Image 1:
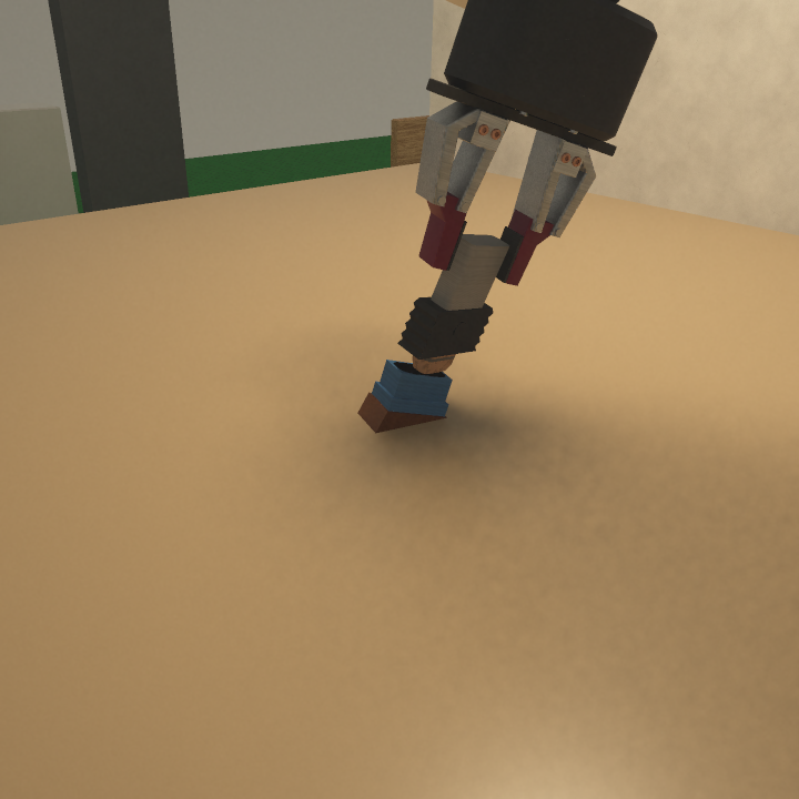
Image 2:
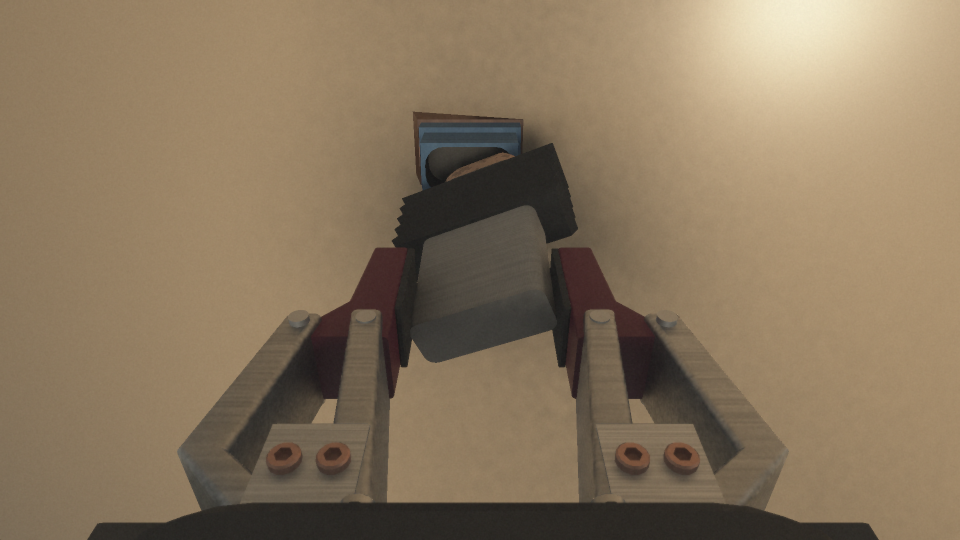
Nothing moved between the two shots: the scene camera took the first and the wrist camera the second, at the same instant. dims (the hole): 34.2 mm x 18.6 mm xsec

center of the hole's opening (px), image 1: (419, 369)
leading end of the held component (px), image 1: (429, 367)
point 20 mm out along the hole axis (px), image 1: (429, 339)
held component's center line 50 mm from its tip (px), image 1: (459, 296)
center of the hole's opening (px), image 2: (469, 170)
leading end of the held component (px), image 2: (484, 173)
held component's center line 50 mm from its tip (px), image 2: (483, 248)
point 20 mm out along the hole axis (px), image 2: (468, 188)
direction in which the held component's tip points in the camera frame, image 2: [0.01, -0.61, 0.80]
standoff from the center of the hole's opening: 2 mm
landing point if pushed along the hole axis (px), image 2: (484, 172)
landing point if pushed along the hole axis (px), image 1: (428, 371)
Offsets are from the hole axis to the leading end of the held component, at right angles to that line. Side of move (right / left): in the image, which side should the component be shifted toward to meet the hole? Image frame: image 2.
Left
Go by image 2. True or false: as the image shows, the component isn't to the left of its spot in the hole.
True
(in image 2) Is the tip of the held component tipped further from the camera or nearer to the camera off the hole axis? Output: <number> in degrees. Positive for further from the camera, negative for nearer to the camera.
-10
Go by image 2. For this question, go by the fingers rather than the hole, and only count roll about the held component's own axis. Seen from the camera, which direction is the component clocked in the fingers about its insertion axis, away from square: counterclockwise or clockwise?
counterclockwise
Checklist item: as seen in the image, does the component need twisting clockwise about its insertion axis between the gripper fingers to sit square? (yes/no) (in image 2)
Yes
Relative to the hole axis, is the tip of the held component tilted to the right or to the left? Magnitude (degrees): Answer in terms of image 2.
0°
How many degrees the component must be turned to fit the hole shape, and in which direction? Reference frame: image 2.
22° clockwise
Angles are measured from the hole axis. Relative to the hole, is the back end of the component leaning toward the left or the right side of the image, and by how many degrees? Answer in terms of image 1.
Toward the right side, 5 degrees
